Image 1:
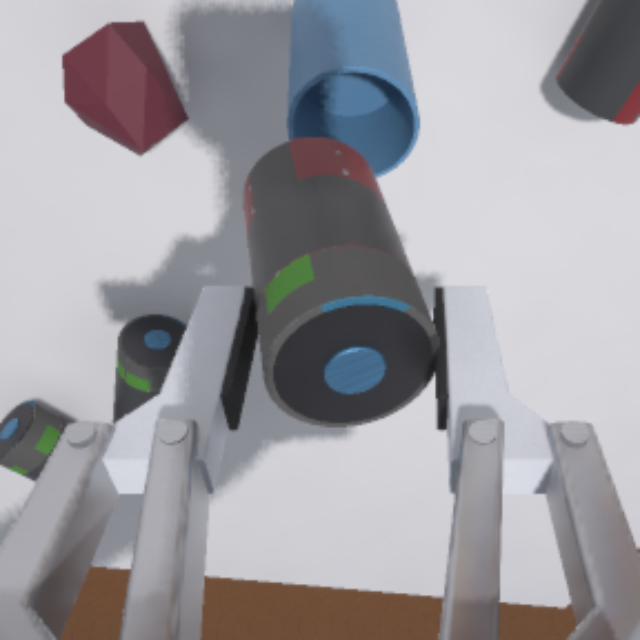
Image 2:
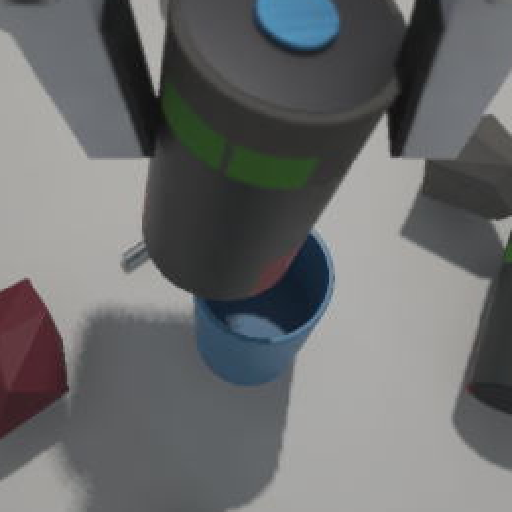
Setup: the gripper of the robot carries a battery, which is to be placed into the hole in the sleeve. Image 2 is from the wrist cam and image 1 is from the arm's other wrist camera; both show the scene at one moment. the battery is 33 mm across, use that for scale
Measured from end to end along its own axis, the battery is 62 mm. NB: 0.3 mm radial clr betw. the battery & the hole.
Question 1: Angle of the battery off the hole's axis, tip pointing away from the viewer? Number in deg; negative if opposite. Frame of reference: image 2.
-7

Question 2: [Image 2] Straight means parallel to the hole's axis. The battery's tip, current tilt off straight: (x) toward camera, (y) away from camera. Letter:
x

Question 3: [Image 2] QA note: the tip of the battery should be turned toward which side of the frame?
Right

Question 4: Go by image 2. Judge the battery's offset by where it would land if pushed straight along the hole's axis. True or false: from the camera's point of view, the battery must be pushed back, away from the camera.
True

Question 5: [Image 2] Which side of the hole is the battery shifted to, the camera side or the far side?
The camera side, 1.8 mm.
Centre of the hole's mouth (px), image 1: (354, 128)
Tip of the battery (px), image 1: (311, 197)
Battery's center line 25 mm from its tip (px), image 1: (326, 255)
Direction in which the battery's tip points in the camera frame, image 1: [-0.23, -0.61, 0.76]
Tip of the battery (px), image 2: (220, 228)
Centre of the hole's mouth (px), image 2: (264, 273)
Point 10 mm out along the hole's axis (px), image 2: (267, 260)
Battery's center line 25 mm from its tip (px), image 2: (243, 165)
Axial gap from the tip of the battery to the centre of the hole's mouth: 30.0 mm
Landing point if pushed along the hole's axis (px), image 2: (217, 272)
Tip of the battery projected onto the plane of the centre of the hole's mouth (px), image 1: (311, 130)

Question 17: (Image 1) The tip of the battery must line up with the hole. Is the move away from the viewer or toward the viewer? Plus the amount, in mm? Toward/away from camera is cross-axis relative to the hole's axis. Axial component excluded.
Toward, 0.7 mm

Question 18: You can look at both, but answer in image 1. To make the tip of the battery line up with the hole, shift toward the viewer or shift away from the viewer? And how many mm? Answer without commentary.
Toward, 0.7 mm
